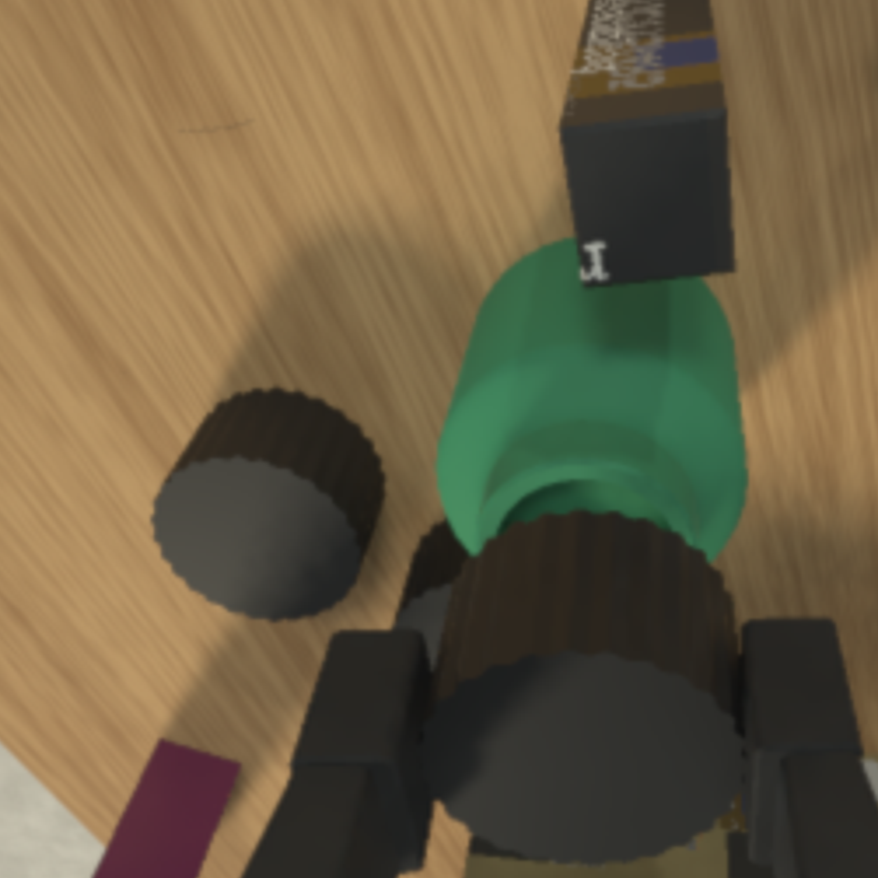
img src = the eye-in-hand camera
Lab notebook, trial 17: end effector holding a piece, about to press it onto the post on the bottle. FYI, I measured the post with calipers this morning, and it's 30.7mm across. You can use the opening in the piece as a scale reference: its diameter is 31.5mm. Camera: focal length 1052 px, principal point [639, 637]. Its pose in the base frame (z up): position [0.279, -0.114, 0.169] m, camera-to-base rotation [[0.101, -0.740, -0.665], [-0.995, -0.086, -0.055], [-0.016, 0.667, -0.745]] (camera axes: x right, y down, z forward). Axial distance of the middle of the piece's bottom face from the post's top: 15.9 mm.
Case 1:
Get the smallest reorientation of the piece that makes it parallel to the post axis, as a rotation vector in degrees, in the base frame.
[0, 1, 0]

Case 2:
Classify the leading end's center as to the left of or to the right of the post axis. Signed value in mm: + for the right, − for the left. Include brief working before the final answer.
Leading end at [592, 625], post at [585, 556]
Gap along the axis ≈ 15.9 mm
Pushed straight on, it lands at [598, 547]
Its miss has a component of 11.2 px to the right
Scale that way ≈ 7.37 px/mm
Offset = 11.2 / 7.37 = 1.5 mm
So: 1.5

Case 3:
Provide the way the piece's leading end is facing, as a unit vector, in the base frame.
[0.02, 0.01, -1.00]

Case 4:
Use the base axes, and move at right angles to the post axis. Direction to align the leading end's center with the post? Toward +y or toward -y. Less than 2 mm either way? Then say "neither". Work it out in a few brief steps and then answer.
Move to the right ≈ -1.5 mm, along [0.01, -1.00, 0.00]
Move further from the camera ≈ 1.7 mm, along [-1.00, -0.01, 0.00]
y: -1.5 × -1.0 + 1.7 × -0.01 = 1.5 mm
So: neither

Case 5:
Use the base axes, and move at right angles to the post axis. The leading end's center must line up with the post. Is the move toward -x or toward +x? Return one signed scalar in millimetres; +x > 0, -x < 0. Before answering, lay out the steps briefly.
Move to the right ≈ -1.5 mm, along [0.01, -1.00, 0.00]
Move further from the camera ≈ 1.7 mm, along [-1.00, -0.01, 0.00]
x: -1.5 × 0.01 + 1.7 × -1.0 = -1.7 mm
So: -1.7

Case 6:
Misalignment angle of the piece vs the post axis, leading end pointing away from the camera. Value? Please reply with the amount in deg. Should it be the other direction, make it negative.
-1

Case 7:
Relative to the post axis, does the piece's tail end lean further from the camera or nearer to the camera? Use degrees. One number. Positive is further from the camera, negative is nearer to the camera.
1

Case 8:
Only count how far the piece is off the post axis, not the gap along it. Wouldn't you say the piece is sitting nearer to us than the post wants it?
Yes

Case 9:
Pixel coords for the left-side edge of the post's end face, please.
[477, 547]

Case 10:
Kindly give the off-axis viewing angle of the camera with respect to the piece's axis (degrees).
42
